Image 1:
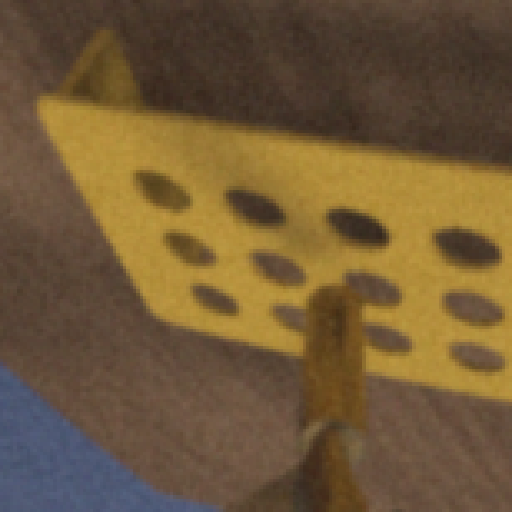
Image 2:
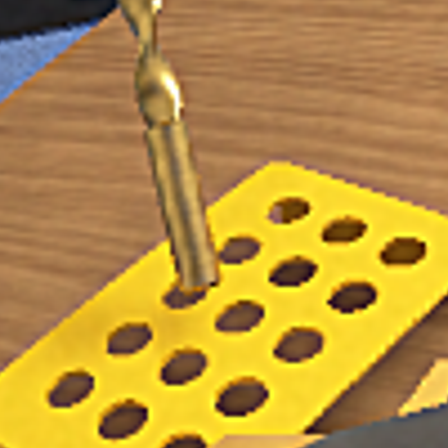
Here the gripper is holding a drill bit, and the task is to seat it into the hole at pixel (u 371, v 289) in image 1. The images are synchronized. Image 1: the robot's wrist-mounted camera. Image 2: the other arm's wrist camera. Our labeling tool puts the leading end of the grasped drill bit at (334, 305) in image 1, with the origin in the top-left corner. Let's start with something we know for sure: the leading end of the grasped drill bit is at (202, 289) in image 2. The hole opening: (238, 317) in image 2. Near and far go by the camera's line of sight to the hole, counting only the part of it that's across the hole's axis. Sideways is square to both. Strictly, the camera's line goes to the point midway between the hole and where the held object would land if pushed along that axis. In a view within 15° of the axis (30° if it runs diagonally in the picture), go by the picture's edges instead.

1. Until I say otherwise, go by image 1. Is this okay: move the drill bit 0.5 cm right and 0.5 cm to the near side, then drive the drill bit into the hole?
No. That move goes the wrong way. Tilt the drill bit's rear end 11° left and 32° to the far side, pivoting on its leading end. Shift the drill bit 0.5 cm right and 0.5 cm to the far side. Then guide it straight in.
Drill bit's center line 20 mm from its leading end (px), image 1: (333, 378)
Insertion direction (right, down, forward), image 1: [0.31, -0.71, 0.63]
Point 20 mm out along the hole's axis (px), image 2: (218, 243)
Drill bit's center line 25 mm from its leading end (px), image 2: (175, 175)
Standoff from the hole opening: 0.8 cm
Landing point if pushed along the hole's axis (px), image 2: (210, 316)
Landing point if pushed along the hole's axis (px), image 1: (349, 267)
